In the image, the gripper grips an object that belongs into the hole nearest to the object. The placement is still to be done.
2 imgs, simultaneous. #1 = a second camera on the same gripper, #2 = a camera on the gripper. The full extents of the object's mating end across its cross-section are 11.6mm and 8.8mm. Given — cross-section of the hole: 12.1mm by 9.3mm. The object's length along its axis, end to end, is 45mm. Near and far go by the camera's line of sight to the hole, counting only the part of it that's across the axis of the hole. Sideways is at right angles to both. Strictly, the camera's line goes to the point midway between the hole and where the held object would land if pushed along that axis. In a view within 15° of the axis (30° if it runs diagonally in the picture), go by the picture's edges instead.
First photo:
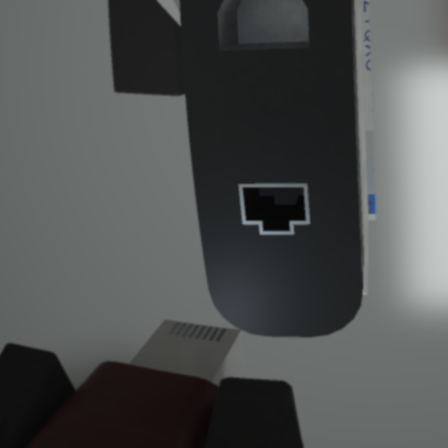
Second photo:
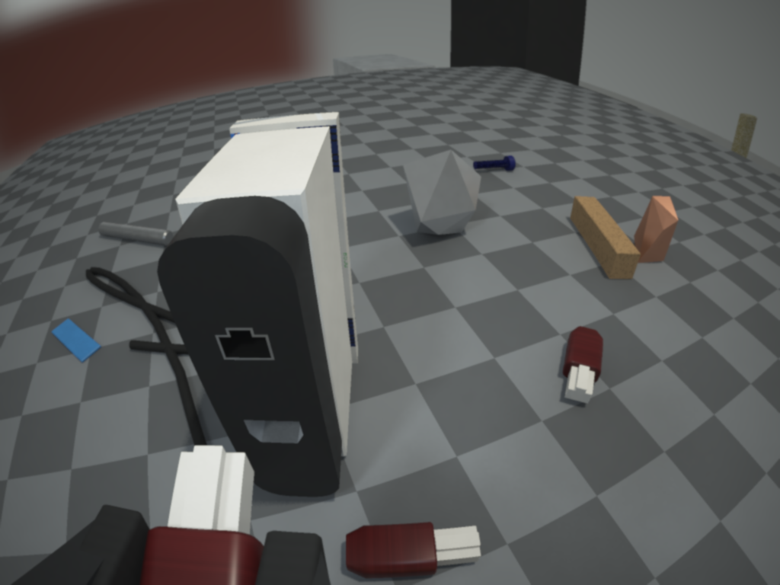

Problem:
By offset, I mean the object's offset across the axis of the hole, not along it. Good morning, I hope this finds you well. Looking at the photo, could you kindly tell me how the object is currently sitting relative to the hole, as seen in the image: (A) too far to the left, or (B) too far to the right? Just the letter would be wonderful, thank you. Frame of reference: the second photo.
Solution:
B
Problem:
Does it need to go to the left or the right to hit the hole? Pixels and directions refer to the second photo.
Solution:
left
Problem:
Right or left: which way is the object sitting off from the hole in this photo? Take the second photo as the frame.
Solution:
right
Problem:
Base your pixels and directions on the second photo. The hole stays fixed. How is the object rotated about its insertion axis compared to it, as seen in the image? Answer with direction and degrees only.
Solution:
clockwise 2 degrees
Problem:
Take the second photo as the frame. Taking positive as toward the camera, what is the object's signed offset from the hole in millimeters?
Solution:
+9.4 mm
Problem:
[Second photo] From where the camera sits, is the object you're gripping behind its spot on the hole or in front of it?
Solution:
In front
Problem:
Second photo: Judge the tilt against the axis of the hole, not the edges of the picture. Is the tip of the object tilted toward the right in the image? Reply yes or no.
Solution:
no
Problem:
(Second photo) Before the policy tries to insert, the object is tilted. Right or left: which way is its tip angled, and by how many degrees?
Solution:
Left, 5 degrees
